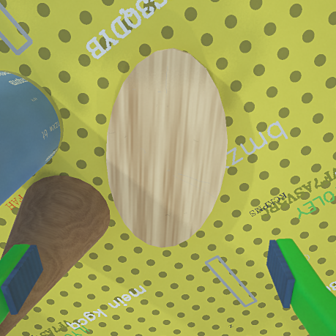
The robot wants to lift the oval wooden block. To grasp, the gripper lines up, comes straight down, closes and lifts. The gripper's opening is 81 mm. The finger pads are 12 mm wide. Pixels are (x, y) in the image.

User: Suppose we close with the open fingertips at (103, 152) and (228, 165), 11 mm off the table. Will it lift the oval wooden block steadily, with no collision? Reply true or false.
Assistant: true
